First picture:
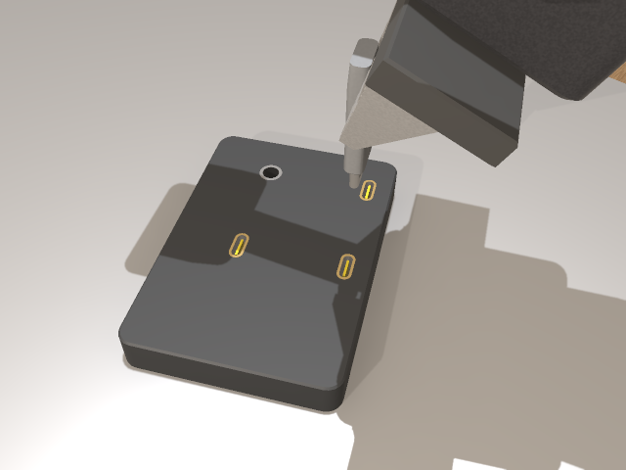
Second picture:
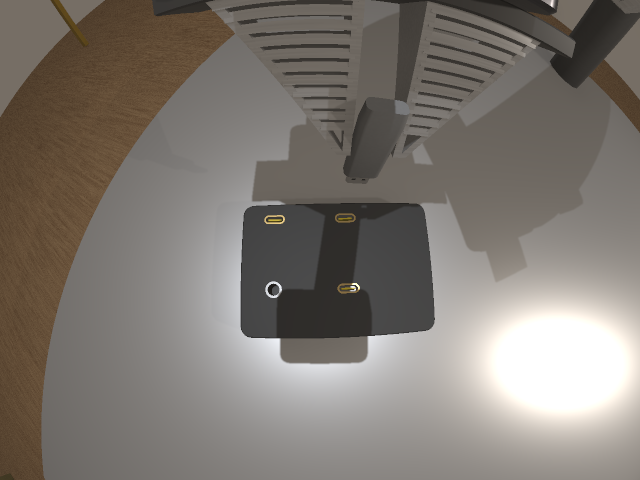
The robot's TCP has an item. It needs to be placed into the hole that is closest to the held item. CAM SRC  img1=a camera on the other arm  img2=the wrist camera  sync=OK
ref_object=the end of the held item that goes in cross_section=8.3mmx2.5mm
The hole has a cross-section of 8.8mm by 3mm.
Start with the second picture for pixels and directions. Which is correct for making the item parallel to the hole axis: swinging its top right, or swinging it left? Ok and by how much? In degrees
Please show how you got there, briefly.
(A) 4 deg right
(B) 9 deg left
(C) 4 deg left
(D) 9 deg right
Bottom at (356, 180)
30 mm back along its center line: (378, 130)
If it were straight, that would be at (370, 129)
The difference has a component of 7.1 px right
At about 3.79 px/mm, that's 7.1 / 3.79 = 1.9 mm
Its top leans asin(1.9 / 30) = 4° that way, so its bottom points left
Final answer: C
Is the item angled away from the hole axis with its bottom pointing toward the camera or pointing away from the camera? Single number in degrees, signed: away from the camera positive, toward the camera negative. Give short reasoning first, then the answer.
If it were straight, the item would be seen about 29° from end-on
It's seen about 30° from end-on
Its top leans 30 - 29 = 1° away from the camera, so its bottom points toward the camera
Final answer: -1
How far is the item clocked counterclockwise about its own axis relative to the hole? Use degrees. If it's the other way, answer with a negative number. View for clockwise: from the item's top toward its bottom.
-1
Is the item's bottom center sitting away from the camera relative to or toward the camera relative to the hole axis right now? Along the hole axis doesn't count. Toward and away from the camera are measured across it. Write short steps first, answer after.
The second picture: bottom at (356, 180), hole at (345, 217)
The first picture: bottom at (356, 177), hole at (346, 266)
Let g be the gap along the axis, d the offset away from the second picture's camera, and s the offset to the right in the second picture
s ≈ 0.3 mm
In the second picture it looks 14.3 mm out along the axis: 0.34 g + 0.94 d = 14.3
In the first picture it looks 23.7 mm out along the axis: 0.65 g - 0.35 d - 0.68 s = 23.7
Solving: g = 37.6 mm, d = 1.6 mm
Final answer: Away
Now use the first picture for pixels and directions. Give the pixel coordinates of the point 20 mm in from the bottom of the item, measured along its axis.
(360, 120)
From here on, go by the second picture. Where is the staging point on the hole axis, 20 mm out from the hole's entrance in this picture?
(349, 202)
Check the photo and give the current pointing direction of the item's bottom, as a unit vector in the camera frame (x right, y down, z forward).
[-0.06, 0.24, 0.97]
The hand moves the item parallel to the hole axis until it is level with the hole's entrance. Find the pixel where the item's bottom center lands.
(346, 215)
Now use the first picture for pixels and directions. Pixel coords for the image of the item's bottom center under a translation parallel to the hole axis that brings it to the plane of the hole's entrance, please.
(349, 269)
